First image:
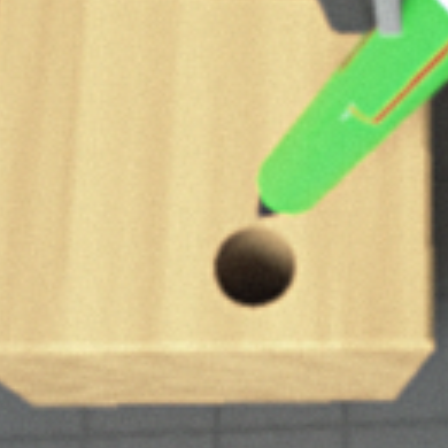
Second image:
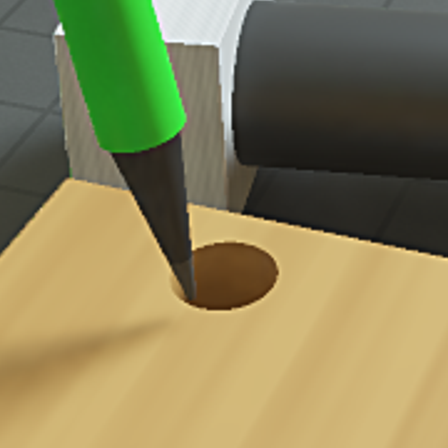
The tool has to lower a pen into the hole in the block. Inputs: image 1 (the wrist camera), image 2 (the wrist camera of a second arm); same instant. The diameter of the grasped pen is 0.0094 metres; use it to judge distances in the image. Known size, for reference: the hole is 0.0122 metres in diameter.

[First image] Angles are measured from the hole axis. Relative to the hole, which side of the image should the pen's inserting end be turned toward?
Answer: Right
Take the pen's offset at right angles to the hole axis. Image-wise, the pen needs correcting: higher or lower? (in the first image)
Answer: Lower
